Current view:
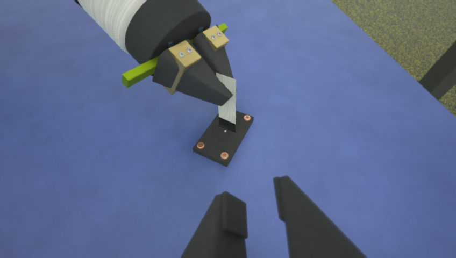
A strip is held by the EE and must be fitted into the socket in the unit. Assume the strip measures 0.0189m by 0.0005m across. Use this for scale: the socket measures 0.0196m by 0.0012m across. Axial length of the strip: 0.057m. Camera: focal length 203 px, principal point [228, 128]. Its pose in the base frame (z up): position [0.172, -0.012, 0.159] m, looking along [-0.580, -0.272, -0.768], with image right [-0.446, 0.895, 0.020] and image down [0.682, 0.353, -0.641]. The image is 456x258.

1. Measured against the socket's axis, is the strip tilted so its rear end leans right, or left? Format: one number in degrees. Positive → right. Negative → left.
-2.3
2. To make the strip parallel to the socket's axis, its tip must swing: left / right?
Left
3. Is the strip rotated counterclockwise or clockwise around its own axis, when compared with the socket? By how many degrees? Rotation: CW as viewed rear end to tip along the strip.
Clockwise, 8.2°
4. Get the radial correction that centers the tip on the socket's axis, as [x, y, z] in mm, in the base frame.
[0.0, -0.1, 0.0]
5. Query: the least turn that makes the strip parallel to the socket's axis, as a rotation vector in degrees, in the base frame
[-4, 4, 0]
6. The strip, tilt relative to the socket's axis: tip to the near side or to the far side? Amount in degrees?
Near side, 5.1°
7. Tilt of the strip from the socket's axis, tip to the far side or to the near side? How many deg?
Near side, 5.1°
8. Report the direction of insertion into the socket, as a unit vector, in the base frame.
[0.00, 0.00, -1.00]
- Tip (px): [227, 127]
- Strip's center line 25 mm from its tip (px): [226, 107]
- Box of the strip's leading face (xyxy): [219, 124, 235, 131]
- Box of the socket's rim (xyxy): [218, 124, 236, 132]
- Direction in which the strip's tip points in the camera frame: [0.02, 0.71, 0.71]
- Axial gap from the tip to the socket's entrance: 1.2 mm
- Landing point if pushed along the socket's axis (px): [227, 128]
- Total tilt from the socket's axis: 5.5°
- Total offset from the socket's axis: 0.1 mm
